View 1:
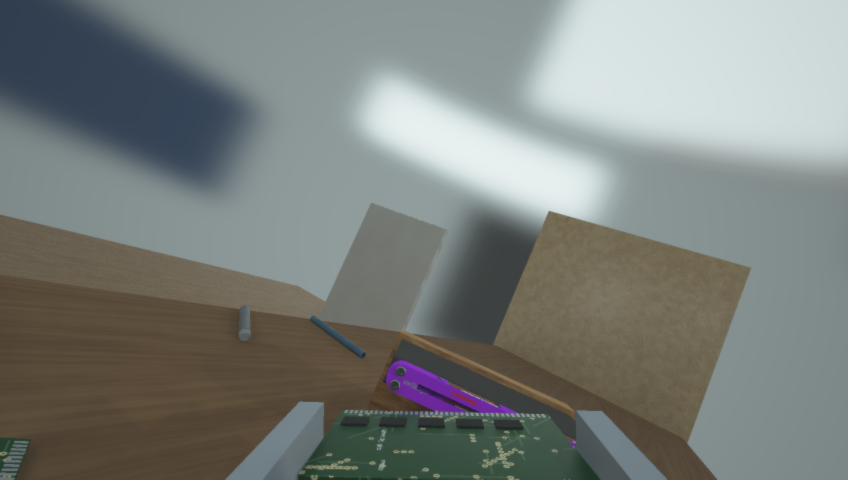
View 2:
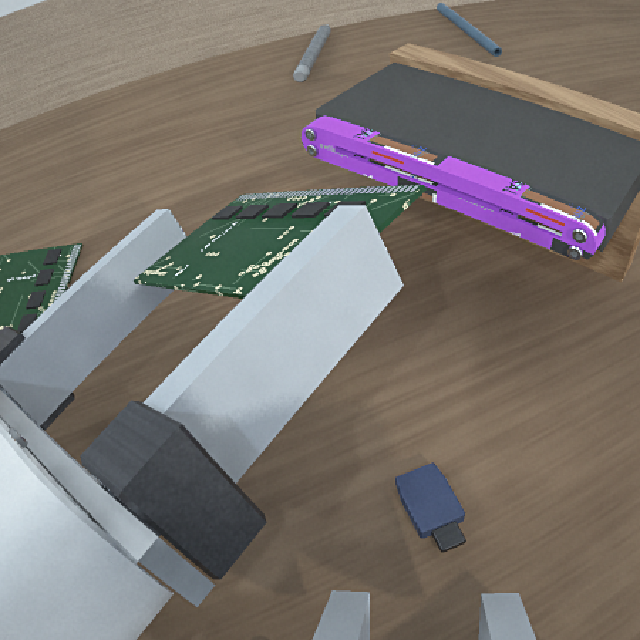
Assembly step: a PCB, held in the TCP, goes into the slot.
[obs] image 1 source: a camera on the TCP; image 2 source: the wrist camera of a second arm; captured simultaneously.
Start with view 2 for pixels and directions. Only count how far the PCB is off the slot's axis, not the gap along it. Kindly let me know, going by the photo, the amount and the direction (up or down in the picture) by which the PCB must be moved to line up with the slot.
Down, 22.8 mm
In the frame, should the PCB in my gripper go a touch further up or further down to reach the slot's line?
down
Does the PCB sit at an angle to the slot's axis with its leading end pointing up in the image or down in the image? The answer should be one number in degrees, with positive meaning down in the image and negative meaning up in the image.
0
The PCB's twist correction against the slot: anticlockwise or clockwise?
The twist correction is clockwise.
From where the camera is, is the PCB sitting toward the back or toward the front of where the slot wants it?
back
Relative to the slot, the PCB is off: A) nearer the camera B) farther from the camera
B
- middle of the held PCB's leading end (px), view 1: (444, 413)
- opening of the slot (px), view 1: (500, 424)
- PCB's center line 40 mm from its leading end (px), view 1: (447, 461)
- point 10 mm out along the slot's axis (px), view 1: (504, 433)
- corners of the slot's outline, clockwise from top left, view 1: (420, 384), (585, 460), (582, 466), (418, 389)
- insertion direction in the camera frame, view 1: [0.02, 0.10, 0.99]
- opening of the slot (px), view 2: (439, 186)
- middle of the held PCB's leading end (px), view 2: (320, 191)
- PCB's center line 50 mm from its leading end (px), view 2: (205, 287)
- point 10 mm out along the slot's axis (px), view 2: (423, 202)
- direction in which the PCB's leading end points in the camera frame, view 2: [0.56, -0.64, 0.53]
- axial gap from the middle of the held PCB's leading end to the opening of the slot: 23.2 mm
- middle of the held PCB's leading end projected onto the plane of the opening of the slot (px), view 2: (364, 157)
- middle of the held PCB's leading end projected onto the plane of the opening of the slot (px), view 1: (442, 396)
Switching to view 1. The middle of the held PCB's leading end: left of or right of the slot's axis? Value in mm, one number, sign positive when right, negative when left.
-21.8
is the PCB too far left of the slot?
yes
